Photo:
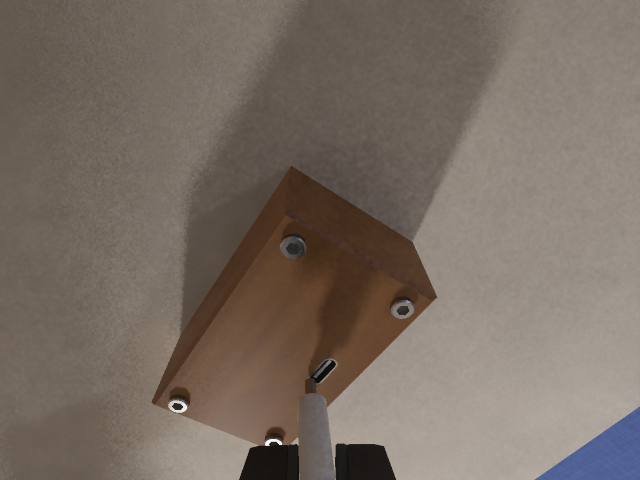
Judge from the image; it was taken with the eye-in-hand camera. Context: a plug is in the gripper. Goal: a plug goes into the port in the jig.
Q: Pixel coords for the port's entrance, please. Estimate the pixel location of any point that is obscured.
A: [322, 371]
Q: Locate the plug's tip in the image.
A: [310, 390]
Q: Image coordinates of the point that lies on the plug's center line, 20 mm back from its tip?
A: [315, 469]
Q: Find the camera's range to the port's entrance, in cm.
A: 9.7 cm
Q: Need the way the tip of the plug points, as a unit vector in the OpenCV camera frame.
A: [-0.08, -0.40, 0.91]
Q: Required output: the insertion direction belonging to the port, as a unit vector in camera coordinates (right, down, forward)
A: [-0.01, -0.48, 0.88]
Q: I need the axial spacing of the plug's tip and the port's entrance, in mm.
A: 2 mm
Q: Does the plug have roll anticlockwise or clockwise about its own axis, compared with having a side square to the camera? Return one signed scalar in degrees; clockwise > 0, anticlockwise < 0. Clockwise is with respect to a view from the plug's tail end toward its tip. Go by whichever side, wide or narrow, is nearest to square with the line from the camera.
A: 2
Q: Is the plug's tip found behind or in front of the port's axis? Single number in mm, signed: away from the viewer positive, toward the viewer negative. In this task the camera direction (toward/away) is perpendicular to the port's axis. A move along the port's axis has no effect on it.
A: 5
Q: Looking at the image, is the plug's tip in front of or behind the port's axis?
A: behind
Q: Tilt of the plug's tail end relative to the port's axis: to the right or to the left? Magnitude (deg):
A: right, 4 degrees
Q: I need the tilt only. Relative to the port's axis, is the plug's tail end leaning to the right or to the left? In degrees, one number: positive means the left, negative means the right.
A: -4
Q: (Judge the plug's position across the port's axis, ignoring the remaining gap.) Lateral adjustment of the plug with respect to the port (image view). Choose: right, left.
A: Right
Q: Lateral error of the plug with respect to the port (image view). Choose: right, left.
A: Left
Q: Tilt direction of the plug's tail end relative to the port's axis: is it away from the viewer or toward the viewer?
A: toward
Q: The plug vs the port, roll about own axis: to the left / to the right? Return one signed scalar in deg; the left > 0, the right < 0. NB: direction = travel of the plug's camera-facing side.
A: 34
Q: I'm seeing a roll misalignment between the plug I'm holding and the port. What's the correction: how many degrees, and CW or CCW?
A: 34° CW
